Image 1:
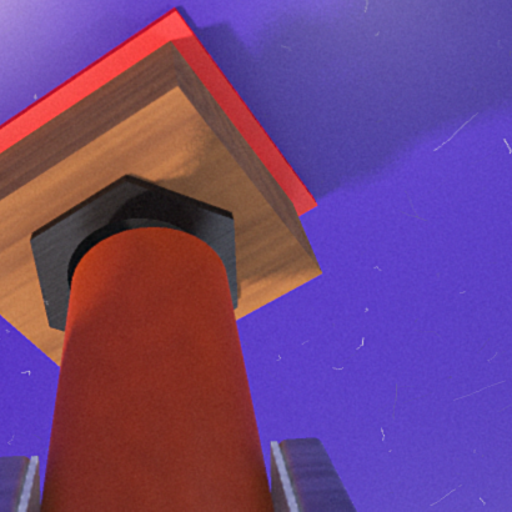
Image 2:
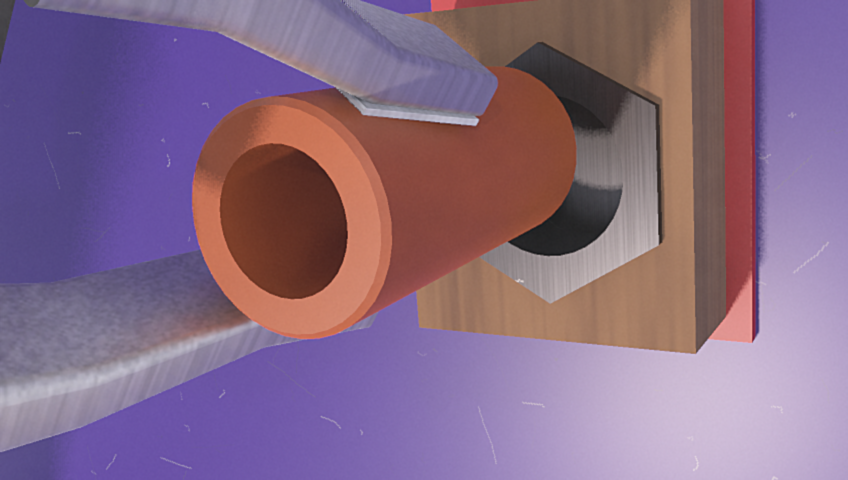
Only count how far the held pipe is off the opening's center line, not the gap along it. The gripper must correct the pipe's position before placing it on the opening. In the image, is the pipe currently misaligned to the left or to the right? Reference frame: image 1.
To the right
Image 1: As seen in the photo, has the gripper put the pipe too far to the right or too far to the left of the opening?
It has put it too far to the right.
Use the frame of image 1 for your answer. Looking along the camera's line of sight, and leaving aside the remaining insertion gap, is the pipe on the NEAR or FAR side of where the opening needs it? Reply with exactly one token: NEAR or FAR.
NEAR
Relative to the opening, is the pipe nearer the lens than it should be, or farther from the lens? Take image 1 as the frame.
Nearer
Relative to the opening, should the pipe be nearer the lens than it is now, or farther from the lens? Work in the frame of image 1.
Farther
